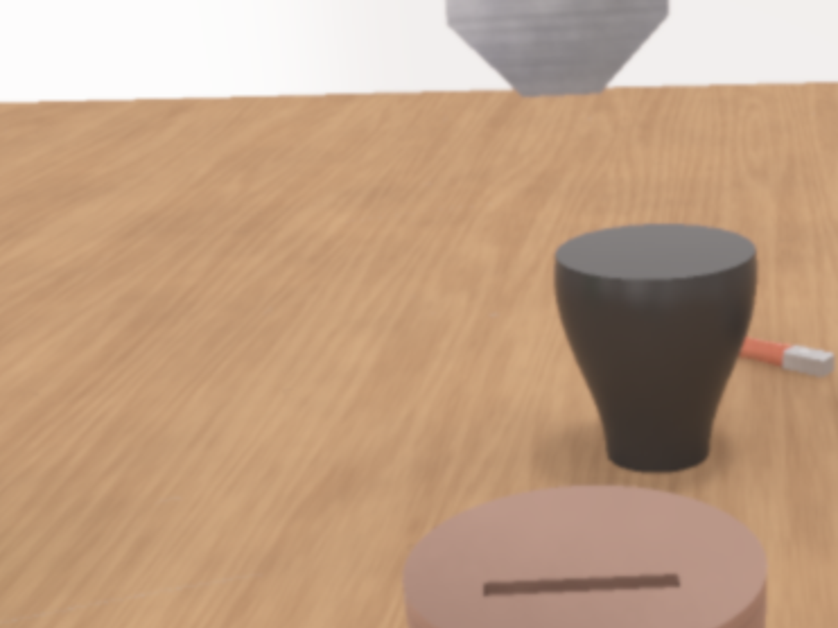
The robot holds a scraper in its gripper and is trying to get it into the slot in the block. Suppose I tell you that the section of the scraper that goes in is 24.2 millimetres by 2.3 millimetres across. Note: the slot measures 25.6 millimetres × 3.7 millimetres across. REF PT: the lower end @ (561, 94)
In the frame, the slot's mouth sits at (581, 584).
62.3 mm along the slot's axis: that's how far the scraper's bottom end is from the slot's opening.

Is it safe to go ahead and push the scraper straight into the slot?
Yes. It's lined up and straight, so guide it straight in.
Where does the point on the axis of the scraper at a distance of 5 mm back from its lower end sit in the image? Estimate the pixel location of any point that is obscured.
(559, 47)
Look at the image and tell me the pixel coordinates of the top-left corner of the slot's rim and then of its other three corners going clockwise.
(484, 582), (677, 573), (680, 587), (483, 596)
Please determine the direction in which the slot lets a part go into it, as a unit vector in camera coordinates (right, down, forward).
[0.04, 0.89, 0.45]
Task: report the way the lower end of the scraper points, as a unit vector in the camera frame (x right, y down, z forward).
[0.04, 0.89, 0.45]
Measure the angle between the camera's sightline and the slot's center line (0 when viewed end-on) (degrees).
61.0°
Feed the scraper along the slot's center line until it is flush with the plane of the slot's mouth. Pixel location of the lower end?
(582, 585)
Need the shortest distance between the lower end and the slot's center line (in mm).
0 mm
